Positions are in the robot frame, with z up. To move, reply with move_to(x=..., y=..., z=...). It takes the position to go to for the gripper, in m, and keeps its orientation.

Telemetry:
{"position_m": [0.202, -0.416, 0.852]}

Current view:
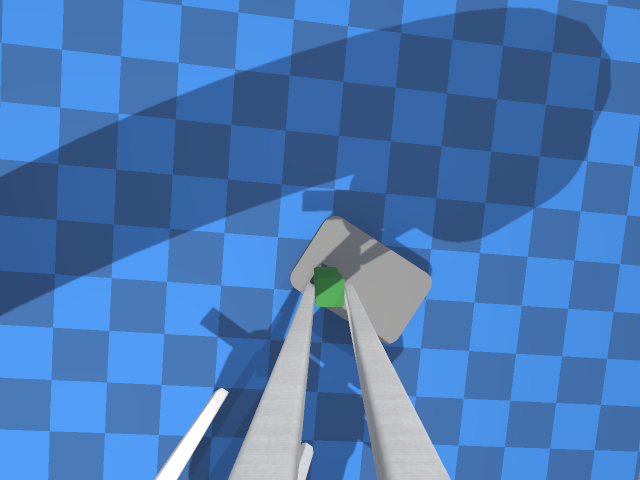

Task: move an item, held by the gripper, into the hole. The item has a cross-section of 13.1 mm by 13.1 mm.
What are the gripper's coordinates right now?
[0.202, -0.416, 0.852]

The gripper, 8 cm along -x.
move_to(x=0.122, y=-0.416, z=0.852)
